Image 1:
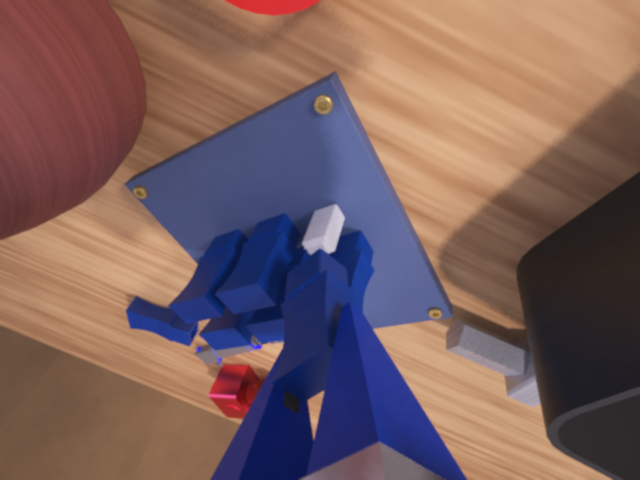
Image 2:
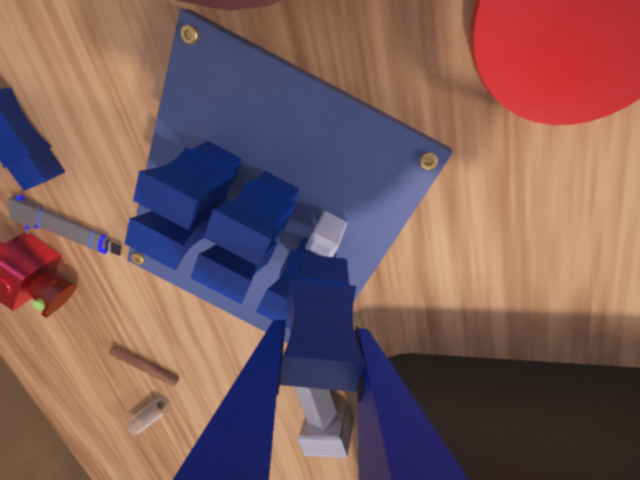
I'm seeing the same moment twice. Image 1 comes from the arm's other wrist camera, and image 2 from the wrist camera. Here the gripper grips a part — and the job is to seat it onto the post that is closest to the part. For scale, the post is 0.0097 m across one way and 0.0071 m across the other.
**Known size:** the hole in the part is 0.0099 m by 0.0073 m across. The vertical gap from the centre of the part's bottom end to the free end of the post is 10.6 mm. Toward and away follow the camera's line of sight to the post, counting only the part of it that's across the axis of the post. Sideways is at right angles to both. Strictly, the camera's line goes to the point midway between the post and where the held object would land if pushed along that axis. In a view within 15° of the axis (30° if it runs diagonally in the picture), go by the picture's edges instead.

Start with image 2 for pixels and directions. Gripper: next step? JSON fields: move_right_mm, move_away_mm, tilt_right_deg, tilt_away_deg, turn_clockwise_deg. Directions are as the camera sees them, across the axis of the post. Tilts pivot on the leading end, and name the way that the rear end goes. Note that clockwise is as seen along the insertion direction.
{"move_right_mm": -2.8, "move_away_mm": -0.3, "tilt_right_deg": -14, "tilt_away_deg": -2, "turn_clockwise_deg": 15}

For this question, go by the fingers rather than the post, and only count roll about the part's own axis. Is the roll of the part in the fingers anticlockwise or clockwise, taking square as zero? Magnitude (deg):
0°

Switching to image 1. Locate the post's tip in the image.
[317, 250]

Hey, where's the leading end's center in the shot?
[316, 271]

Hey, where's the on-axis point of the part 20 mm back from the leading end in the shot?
[316, 320]

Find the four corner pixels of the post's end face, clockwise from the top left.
[303, 247], [323, 242], [330, 253], [311, 258]

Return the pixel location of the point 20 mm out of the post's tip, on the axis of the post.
[301, 296]

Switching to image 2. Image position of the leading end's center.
[320, 270]

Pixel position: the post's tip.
[320, 249]

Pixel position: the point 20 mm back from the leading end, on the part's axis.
[320, 319]

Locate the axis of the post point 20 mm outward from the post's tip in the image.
[304, 283]

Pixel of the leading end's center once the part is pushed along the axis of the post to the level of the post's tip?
[328, 253]

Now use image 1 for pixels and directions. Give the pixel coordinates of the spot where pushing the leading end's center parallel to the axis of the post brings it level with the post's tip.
[324, 248]

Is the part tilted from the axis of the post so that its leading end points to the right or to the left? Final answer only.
left

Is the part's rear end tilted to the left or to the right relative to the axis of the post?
right

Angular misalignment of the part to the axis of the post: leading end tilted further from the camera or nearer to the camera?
further

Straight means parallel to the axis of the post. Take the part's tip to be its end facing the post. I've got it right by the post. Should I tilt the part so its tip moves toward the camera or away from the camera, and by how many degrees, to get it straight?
Tip toward the camera, 9°
